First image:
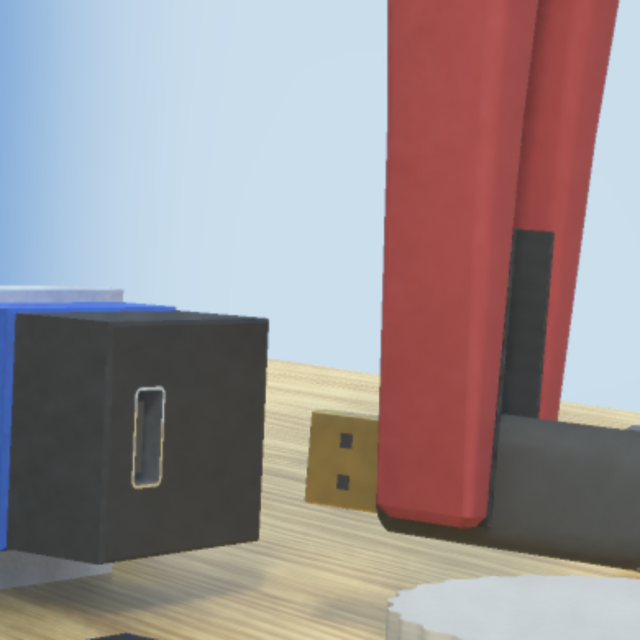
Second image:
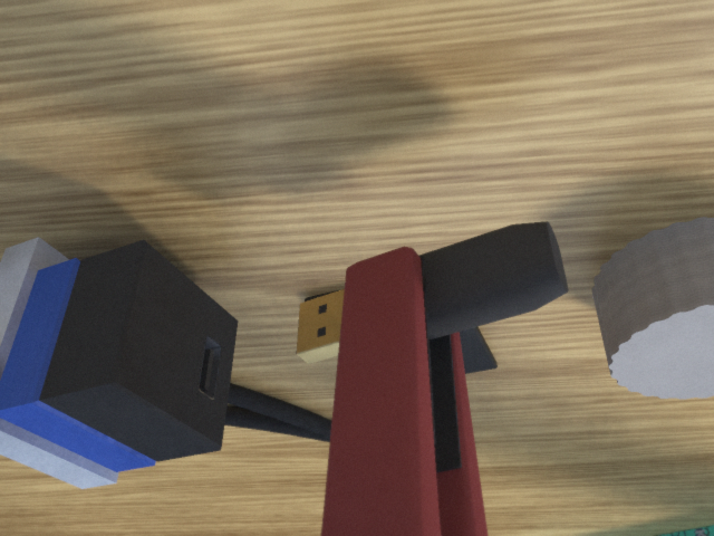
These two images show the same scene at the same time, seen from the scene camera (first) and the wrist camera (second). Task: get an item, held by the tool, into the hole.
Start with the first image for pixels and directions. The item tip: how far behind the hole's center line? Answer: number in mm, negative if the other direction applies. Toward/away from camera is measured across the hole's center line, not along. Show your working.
The first image: tip at (316, 455), hole at (148, 437)
The second image: tip at (303, 333), hole at (210, 366)
Let g be the gap along the axis, d the offset away from the first image's camera, and s the offset downward in the first image
s ≈ -0.4 mm
In the first image it looks 21.7 mm out along the axis: 0.76 g + 0.65 d = 21.7
In the second image it looks 19.0 mm out along the axis: 0.83 g - 0.42 d + 0.37 s = 19.0
Solving: g = 25.1 mm, d = 4.0 mm
=> 4.0
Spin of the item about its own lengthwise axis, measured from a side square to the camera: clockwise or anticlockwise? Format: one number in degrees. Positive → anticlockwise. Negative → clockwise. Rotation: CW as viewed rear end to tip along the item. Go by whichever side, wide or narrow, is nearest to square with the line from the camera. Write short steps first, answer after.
Across its tip, its midline runs from (312, 501) to (320, 409)
Square to the camera, that would run from (310, 501) to (323, 409)
So it's rolled about 6° anticlockwise
=> 6
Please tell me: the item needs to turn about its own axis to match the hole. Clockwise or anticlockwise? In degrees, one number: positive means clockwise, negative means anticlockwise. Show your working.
Across its tip, its midline runs from (312, 501) to (320, 409)
Matched to the hole, that would run from (313, 501) to (319, 409)
So it's rolled about 2° clockwise
=> -2
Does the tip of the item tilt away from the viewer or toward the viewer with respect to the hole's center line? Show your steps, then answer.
Tip at (316, 455)
30 mm back along its center line: (522, 484)
If it were straight, that would be at (514, 480)
The difference has a component of 8.6 px away from the viewer
At about 4.24 px/mm, that's 8.6 / 4.24 = 2.0 mm
Its rear end leans asin(2.0 / 30) = 4° that way, so its tip points toward the viewer
=> Toward
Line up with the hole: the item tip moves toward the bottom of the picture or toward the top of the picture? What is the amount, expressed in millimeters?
Down, 0.4 mm
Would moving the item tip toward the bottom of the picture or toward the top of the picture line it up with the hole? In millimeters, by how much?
Down, 0.4 mm
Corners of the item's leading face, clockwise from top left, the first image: (310, 409), (329, 409), (322, 500), (303, 502)
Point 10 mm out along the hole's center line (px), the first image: (206, 444)
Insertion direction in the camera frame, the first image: [-0.81, -0.07, 0.58]
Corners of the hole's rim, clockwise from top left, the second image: (207, 335), (220, 346), (213, 399), (198, 389)
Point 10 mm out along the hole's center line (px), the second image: (249, 357)
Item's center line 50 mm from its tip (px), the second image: (551, 258)
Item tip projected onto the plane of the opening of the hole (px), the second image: (199, 358)
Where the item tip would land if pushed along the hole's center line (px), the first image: (167, 436)
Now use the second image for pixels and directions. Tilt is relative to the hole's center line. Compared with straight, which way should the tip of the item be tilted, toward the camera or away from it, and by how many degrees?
Toward the camera, 2°
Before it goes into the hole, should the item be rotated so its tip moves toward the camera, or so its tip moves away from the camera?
It should be rotated so its tip moves toward the camera.
